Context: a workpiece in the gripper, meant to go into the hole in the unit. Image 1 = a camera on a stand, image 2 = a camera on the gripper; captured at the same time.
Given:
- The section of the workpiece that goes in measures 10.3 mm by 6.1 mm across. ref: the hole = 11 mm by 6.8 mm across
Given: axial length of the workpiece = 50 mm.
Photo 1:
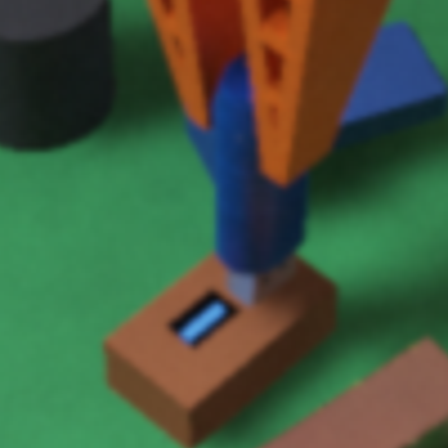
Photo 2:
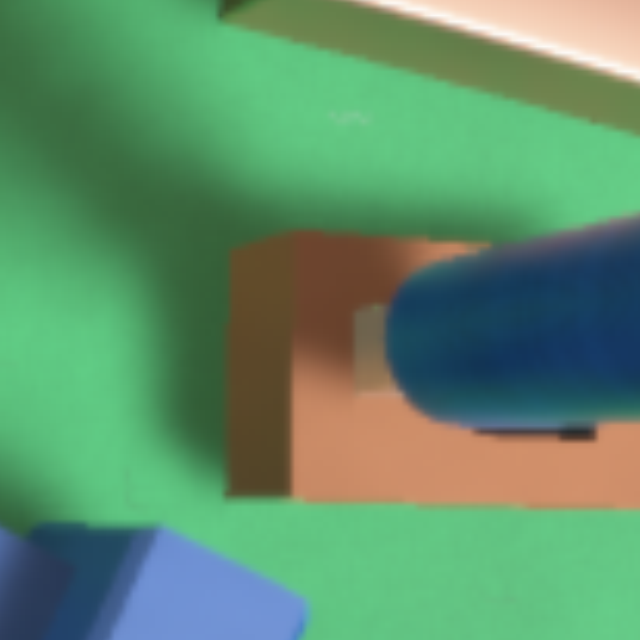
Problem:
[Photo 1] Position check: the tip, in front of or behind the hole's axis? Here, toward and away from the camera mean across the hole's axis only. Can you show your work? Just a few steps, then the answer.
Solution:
Photo 1: tip at [260, 281], hole at [203, 318]
Photo 2: tip at [415, 355], hole at [536, 393]
Let g be the gap along the axis, d the offset away from photo 1's camera, and s the offset to the right in photo 1
s ≈ 9.3 mm
In photo 1 it looks 5.9 mm out along the axis: 0.6 g + 0.8 d - 0.02 s = 5.9
In photo 2 it looks -8.5 mm out along the axis: 0.52 g - 0.69 d - 0.5 s = -8.5
Solving: g = 1.3 mm, d = 6.6 mm
Answer: behind
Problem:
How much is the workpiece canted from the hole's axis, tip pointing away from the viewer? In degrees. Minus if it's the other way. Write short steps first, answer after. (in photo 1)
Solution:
Tip at [260, 281]
20 mm back along its center line: [261, 203]
If it were straight, that would be at [261, 203]
The difference has a component of 0.0 px toward the viewer
At about 4.91 px/mm, that's 0.0 / 4.91 = 0.0 mm
Its tail end leans asin(0.0 / 20) = 0° that way
Answer: 0
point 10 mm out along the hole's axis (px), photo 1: [202, 280]
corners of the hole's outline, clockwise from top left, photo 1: [164, 326], [212, 287], [242, 310], [194, 349]
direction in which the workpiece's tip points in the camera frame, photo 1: [0.02, 0.60, 0.80]
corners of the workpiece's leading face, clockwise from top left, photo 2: [352, 310], [477, 319], [476, 400], [351, 394]
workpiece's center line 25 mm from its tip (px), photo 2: [600, 327]
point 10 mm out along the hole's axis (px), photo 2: [608, 386]
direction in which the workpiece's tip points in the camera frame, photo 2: [-0.32, -0.01, 0.95]
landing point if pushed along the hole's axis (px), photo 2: [407, 357]
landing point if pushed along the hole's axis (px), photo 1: [260, 286]
